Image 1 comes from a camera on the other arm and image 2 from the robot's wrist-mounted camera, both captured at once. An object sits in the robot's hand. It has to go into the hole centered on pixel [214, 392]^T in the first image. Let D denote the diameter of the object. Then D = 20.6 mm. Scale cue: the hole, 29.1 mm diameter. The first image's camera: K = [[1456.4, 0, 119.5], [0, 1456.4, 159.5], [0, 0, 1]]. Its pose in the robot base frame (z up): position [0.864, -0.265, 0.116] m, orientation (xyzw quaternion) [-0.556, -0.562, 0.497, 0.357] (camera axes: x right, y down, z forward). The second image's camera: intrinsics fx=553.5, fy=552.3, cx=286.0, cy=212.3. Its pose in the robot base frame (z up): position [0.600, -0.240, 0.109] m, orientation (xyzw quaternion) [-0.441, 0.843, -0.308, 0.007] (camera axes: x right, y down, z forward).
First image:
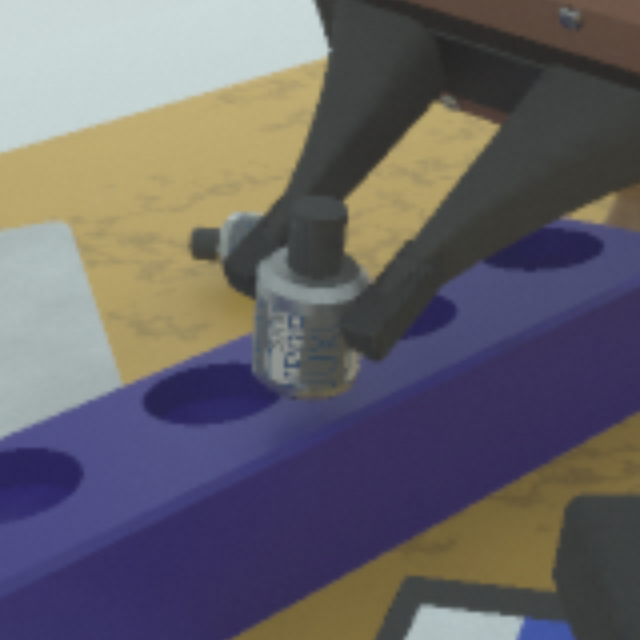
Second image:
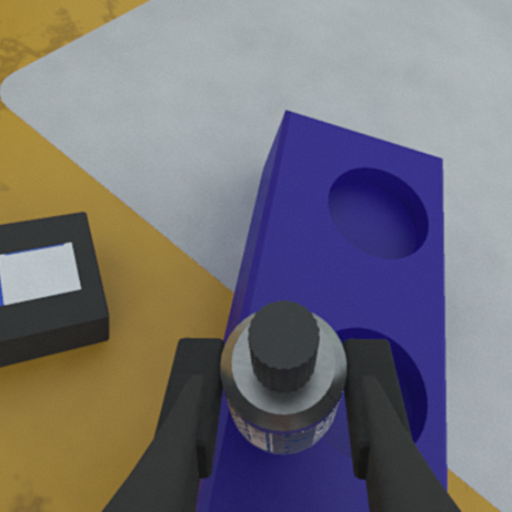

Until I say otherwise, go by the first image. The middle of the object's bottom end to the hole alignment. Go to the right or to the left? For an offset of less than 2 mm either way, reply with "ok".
left
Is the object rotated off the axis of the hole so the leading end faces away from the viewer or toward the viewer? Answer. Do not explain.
away
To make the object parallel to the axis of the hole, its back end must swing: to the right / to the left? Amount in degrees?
10° left
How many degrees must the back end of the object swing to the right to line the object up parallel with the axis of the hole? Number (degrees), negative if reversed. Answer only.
-10
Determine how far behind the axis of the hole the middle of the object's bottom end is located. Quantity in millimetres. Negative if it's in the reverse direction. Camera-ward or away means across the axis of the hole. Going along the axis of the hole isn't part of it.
-11
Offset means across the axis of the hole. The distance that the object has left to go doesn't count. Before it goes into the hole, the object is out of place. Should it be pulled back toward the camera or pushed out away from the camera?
Pushed out
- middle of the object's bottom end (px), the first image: (304, 376)
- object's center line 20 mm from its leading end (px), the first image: (312, 285)
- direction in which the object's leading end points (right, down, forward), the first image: [-0.02, 0.90, 0.43]
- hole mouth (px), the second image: (366, 391)
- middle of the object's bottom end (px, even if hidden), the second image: (283, 400)
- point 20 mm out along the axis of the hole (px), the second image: (406, 363)
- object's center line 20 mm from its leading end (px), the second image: (283, 369)
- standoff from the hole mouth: 6 mm
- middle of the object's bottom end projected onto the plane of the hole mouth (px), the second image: (275, 407)
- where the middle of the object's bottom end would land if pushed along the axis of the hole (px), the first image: (307, 404)
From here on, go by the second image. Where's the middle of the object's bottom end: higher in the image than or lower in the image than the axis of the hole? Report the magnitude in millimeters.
5 mm lower
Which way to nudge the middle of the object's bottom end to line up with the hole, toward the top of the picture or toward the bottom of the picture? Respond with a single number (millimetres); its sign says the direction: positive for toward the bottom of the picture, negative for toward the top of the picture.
-5
